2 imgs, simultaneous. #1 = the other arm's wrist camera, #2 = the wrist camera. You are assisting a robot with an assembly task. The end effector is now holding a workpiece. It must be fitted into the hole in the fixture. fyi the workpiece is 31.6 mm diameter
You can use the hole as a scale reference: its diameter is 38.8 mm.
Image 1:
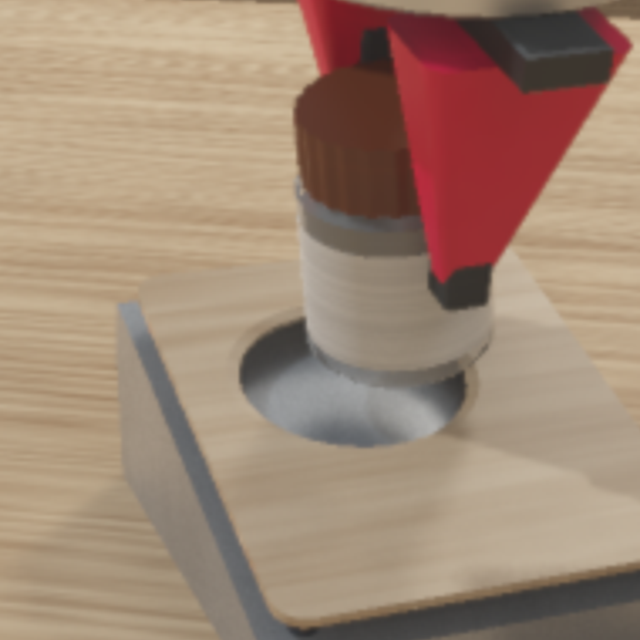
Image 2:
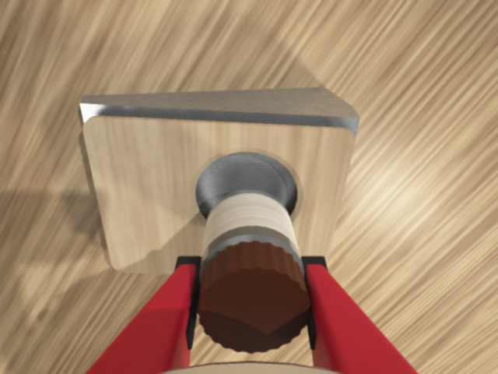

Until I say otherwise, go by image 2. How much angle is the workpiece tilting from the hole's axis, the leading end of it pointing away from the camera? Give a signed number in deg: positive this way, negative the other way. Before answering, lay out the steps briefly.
If it were straight, the workpiece would be seen about 38° from end-on
It's seen about 31° from end-on
Its back end leans 38 - 31 = 7° nearer to the camera, so its leading end points further from the camera
So: 7
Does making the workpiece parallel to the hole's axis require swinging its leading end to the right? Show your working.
Leading end at [248, 224]
30 mm back along its center line: [251, 275]
If it were straight, that would be at [247, 285]
The difference has a component of 3.7 px to the right
At about 3.26 px/mm, that's 3.7 / 3.26 = 1.1 mm
Its back end leans asin(1.1 / 30) = 2° that way, so its leading end points to the left
So: Yes
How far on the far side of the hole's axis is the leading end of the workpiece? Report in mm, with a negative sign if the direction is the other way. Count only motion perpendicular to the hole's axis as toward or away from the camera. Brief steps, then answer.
Image 2: leading end at [248, 224], hole at [246, 198]
Image 1: leading end at [402, 340], hole at [353, 372]
Let g be the gap along the axis, d the offset away from image 2's camera, and s the offset to the right in image 2
s ≈ 0.8 mm
In image 2 it looks 9.8 mm out along the axis: 0.56 g + 0.83 d = 9.8
In image 1 it looks 6.3 mm out along the axis: 0.82 g + 0.23 d + 0.53 s = 6.3
Solving: g = 4.8 mm, d = 8.6 mm
So: 8.6
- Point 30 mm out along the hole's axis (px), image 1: [367, 221]
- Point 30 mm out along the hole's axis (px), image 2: [245, 254]
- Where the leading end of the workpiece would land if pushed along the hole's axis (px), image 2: [248, 217]
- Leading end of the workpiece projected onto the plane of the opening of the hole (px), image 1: [399, 362]
